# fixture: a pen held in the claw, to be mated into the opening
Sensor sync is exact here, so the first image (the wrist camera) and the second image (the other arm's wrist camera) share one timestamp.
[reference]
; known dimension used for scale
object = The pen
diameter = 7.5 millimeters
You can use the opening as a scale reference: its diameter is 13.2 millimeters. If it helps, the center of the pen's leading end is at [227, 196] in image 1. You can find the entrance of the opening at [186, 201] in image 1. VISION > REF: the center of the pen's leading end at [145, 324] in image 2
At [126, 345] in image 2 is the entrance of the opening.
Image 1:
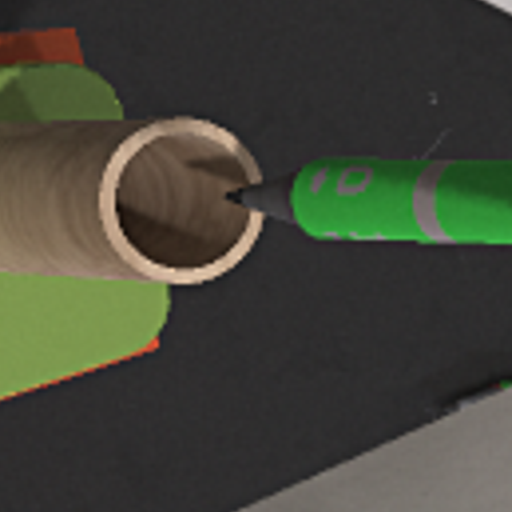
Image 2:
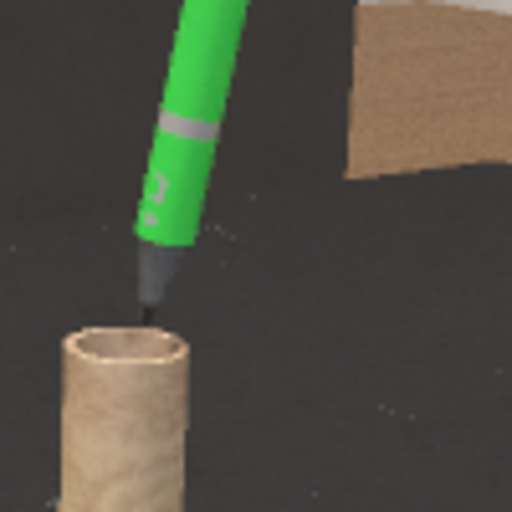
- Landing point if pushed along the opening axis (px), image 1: [209, 196]
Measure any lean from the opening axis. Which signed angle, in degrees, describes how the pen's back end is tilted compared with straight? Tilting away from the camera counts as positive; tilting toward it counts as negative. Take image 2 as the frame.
-3°
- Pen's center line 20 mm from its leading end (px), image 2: [178, 175]
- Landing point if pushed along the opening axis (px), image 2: [144, 346]
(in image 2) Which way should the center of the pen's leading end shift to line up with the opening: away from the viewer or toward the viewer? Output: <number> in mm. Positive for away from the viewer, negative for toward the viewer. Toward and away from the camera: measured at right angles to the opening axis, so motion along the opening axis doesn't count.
0.1
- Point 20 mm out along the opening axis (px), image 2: [131, 192]
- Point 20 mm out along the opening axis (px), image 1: [317, 203]
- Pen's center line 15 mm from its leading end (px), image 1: [349, 198]
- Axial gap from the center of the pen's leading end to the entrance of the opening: 2.9 mm
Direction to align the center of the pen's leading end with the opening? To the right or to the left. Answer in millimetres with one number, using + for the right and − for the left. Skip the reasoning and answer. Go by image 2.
-2.3
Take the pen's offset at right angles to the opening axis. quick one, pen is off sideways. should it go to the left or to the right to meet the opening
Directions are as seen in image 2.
to the left
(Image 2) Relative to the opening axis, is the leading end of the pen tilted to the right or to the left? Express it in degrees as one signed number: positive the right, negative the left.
-10
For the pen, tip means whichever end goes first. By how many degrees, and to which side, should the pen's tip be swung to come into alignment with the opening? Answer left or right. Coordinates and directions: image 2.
10 degrees, right
